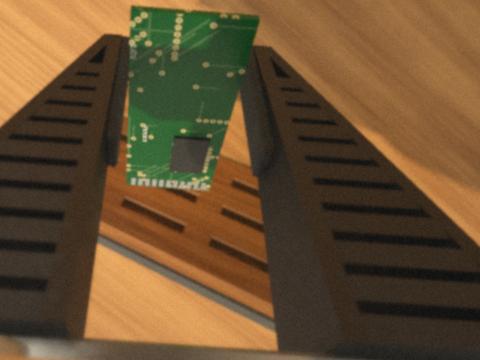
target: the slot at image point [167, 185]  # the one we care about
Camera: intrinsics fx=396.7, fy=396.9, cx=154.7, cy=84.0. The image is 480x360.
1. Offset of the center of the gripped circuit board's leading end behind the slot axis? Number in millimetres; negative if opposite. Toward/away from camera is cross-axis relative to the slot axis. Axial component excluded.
-24.3
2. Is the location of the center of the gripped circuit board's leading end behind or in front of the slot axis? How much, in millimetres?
In front, 24.3 mm
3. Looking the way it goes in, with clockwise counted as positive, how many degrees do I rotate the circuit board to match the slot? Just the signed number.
+22
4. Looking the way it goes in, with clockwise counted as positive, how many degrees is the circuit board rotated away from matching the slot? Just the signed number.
-22
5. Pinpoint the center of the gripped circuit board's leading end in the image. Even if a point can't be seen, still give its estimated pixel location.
[167, 185]
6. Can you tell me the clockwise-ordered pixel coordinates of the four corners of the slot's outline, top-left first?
[140, 170], [198, 195], [195, 202], [136, 176]
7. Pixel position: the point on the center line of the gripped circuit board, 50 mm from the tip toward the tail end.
[188, 54]
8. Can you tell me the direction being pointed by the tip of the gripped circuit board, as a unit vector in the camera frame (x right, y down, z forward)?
[-0.06, 0.71, 0.70]
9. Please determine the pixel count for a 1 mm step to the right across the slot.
2.5
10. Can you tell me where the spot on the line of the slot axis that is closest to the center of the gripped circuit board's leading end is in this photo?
[177, 122]
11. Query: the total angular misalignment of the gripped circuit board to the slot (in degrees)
0 degrees
